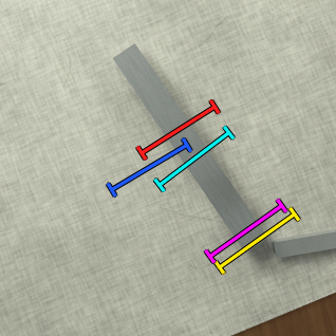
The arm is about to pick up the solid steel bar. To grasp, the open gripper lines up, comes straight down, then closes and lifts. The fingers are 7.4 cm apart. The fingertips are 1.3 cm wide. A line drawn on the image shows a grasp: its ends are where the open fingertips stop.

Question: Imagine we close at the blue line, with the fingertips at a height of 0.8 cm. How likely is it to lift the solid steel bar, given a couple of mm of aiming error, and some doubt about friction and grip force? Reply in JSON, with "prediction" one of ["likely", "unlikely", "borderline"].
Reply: {"prediction": "unlikely"}
